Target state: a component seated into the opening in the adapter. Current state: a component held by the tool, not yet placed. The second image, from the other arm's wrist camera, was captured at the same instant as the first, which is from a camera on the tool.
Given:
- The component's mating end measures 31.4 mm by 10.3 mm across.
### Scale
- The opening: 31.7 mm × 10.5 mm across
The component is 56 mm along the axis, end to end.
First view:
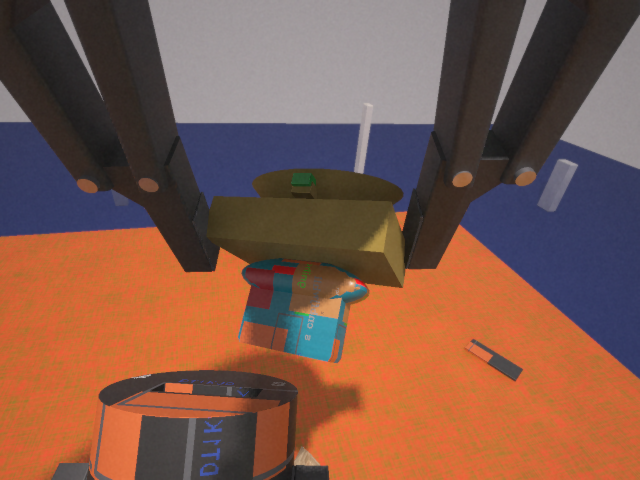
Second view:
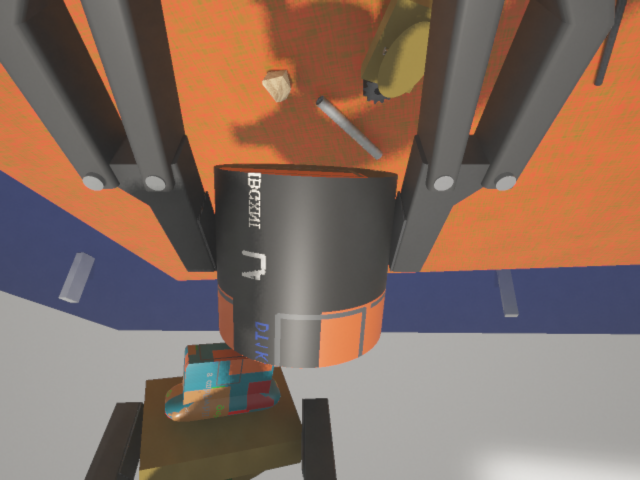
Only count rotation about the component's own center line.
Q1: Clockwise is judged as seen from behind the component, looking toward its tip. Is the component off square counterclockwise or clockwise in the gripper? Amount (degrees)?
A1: Clockwise, 20 degrees

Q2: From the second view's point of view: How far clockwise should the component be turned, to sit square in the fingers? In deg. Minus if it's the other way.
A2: 20

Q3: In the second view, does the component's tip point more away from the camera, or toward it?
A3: Toward

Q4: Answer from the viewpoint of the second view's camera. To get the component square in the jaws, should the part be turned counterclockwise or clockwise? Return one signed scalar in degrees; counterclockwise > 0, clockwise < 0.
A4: -20

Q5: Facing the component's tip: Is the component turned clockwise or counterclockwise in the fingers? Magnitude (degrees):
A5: Counterclockwise, 20 degrees
